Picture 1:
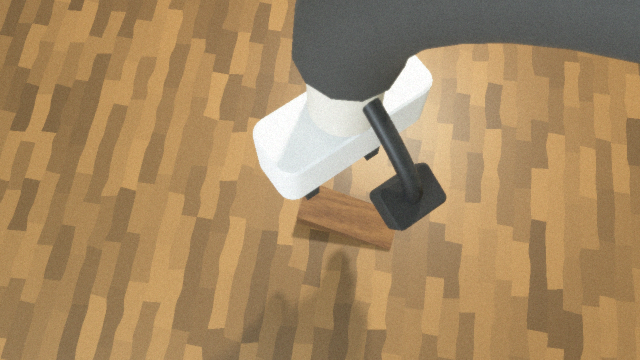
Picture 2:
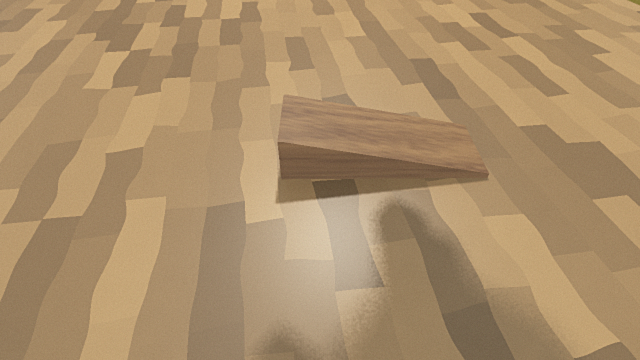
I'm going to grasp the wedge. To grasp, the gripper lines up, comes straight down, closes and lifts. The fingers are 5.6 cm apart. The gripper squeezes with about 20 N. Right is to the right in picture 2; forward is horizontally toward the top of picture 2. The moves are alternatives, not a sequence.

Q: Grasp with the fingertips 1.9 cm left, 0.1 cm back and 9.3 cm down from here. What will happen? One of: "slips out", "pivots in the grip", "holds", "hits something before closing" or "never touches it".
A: hits something before closing

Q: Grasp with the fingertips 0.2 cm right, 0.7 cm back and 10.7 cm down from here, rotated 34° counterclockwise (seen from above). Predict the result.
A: It's held firmly, and lifts cleanly.

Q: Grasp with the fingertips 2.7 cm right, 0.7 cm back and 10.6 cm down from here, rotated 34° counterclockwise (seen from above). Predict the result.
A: It's held firmly, and lifts cleanly.

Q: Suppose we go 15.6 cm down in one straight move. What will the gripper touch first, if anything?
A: The wedge

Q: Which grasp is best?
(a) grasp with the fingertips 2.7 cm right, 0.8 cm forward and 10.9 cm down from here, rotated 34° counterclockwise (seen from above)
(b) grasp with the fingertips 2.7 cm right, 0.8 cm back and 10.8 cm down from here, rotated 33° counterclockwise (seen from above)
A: (b)

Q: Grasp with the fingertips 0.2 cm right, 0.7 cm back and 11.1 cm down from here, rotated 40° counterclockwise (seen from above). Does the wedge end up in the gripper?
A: Yes.
